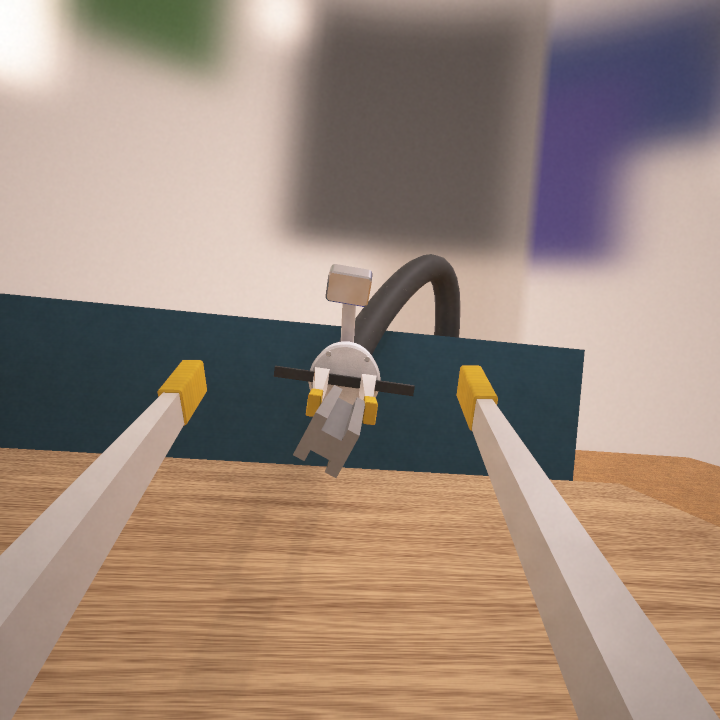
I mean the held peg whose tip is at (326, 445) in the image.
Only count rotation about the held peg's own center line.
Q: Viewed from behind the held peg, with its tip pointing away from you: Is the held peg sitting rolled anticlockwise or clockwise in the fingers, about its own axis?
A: Anticlockwise
